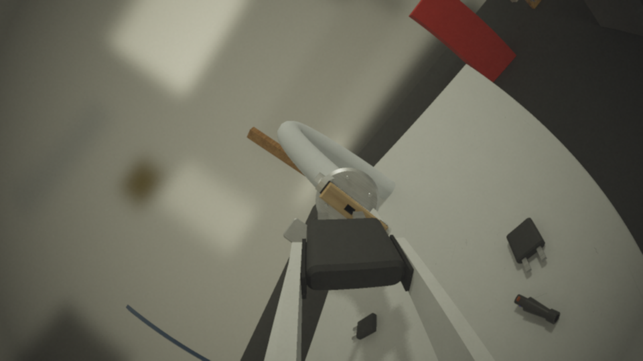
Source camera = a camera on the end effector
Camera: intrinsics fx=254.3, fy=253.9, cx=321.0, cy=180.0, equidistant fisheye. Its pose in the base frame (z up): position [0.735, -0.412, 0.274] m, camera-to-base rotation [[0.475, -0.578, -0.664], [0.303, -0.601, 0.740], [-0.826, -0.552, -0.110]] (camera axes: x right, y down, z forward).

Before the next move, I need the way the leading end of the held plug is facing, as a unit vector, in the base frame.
[-0.49, 0.87, 0.09]
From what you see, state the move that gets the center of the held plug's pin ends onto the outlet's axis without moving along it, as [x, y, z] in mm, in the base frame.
[4.9, 0.6, -15.8]
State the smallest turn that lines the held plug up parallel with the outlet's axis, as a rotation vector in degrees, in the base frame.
[-12, -8, 11]
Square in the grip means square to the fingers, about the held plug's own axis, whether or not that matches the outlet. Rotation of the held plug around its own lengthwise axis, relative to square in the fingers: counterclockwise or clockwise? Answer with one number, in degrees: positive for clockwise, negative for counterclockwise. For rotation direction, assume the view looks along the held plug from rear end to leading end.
0.0
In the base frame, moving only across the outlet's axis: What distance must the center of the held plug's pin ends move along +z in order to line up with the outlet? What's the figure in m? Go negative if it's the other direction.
-0.016
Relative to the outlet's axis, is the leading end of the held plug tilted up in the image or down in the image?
up
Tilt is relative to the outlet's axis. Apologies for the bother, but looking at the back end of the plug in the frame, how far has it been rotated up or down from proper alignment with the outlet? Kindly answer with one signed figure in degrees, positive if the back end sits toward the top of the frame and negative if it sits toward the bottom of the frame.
-17.5°
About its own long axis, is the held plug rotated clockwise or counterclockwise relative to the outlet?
counterclockwise
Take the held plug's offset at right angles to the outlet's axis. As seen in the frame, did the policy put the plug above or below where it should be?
Above
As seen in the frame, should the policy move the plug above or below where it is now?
Below
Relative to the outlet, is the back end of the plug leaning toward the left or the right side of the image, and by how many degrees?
Toward the right side, 5.9 degrees
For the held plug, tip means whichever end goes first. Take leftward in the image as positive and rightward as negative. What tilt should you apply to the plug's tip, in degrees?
-5.9°
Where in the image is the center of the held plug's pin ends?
(340, 214)
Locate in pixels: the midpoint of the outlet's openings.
(361, 218)
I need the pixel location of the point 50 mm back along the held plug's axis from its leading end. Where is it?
(352, 259)
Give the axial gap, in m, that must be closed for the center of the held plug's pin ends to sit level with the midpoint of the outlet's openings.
Can't tell exactly when looking along the axis: roughly 0.017 to 0.037 m. A look from the side would settle it.
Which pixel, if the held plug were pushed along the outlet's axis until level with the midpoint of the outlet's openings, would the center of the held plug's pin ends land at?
(339, 211)
